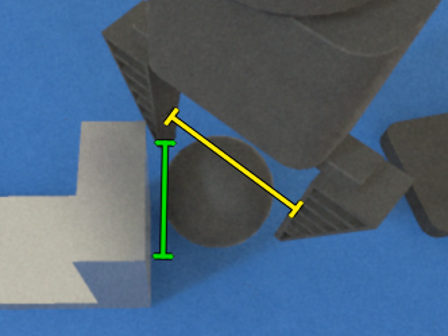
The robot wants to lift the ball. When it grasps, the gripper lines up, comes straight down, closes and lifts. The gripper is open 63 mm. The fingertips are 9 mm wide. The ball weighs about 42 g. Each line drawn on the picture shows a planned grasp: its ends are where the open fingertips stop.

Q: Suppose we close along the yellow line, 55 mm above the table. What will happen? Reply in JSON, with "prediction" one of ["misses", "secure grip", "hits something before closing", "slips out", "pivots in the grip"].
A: {"prediction": "misses"}
